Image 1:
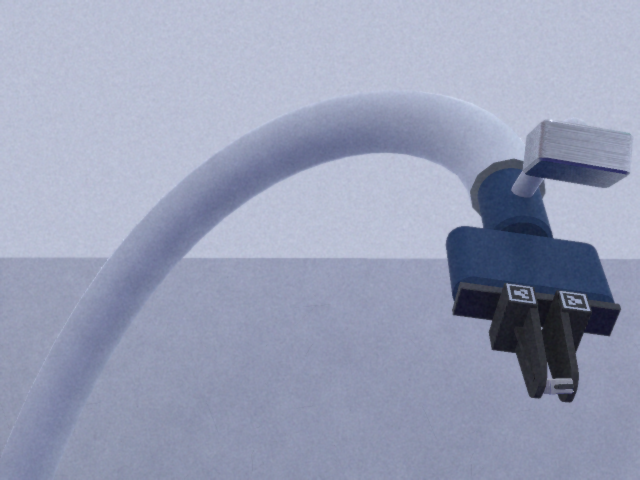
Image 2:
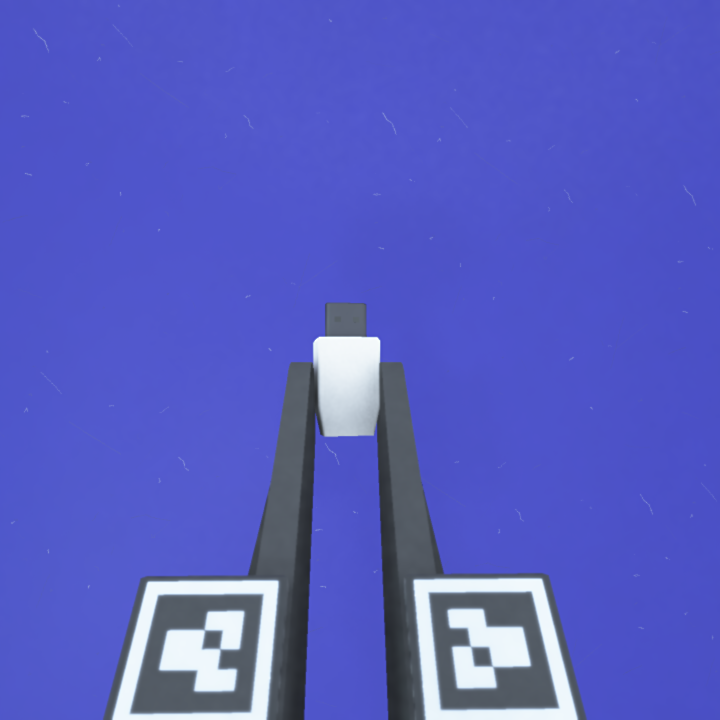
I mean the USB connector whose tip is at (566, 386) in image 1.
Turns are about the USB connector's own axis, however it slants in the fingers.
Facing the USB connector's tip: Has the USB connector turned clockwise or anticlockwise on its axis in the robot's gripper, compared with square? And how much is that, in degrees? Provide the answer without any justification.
anticlockwise, 11°
